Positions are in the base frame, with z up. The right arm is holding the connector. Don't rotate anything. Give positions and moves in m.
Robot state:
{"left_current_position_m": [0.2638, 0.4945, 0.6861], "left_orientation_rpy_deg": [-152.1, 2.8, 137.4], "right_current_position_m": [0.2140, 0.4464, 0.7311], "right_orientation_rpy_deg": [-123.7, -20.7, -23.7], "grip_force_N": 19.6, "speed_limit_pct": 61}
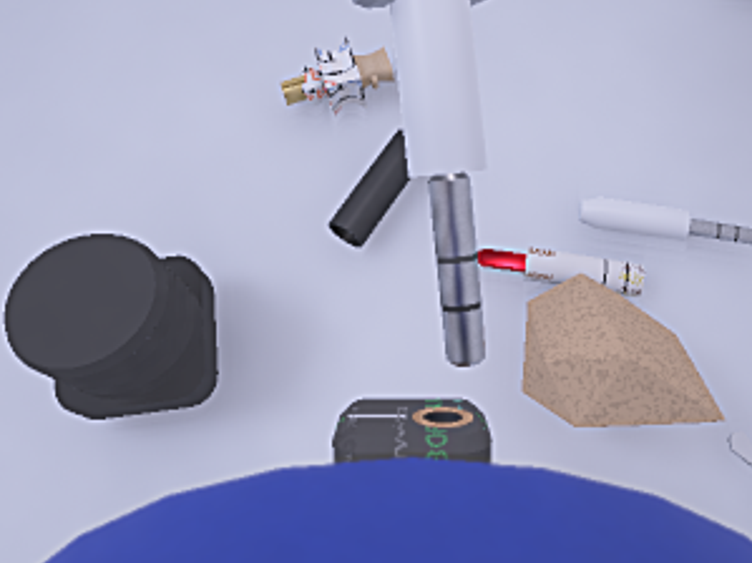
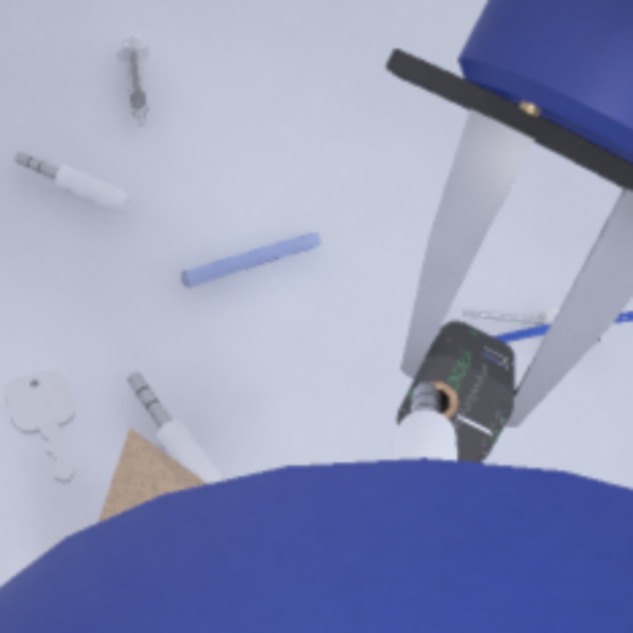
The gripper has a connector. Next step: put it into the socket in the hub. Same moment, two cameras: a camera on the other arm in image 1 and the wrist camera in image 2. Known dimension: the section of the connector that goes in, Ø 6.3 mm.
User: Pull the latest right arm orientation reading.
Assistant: [-123.7, -20.7, -23.7]
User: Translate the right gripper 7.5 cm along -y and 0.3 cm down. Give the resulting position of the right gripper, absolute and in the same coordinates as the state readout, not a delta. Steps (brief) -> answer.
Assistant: Now at [0.2140, 0.4464, 0.7311]
Move by [0.0000, -0.0750, -0.0030]
x: 0.2140 + 0.0000 = 0.2140
y: 0.4464 - 0.0750 = 0.3714
z: 0.7311 - 0.0030 = 0.7281
=> [0.2140, 0.3714, 0.7281]
